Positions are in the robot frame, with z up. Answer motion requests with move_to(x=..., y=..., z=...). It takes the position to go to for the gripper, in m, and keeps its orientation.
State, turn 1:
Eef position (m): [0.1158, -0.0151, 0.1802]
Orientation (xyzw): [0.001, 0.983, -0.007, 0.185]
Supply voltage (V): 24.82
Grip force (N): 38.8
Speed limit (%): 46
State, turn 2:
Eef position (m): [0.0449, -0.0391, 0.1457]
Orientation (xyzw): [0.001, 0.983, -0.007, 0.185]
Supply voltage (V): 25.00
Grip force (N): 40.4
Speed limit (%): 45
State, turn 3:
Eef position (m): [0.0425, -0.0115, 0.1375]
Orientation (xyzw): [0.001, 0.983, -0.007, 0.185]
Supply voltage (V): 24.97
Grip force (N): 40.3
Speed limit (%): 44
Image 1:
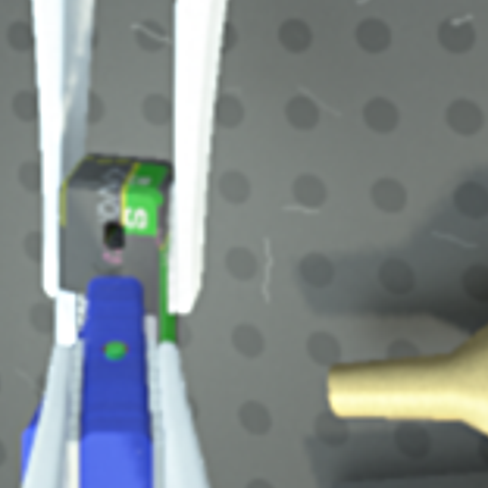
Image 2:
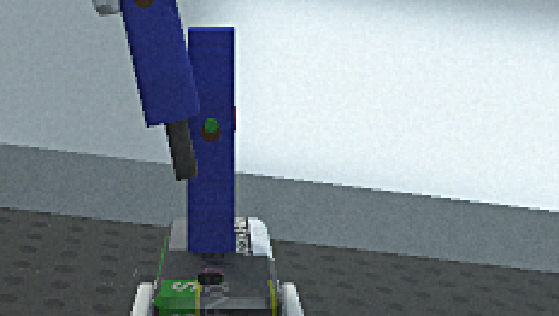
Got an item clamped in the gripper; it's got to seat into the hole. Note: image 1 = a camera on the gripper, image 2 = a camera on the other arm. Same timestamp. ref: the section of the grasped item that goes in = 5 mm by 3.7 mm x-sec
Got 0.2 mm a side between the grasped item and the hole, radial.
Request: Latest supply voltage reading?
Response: 24.97 V

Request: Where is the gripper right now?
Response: [0.0425, -0.0115, 0.1375]

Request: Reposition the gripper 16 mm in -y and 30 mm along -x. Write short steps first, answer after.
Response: Now at [0.0425, -0.0115, 0.1375]
Move by [-0.0300, -0.0160, 0.0000]
x: 0.0425 - 0.0300 = 0.0125
y: -0.0115 - 0.0160 = -0.0275
z: 0.1375 + 0.0000 = 0.1375
=> move_to(x=0.0125, y=-0.0275, z=0.1375)
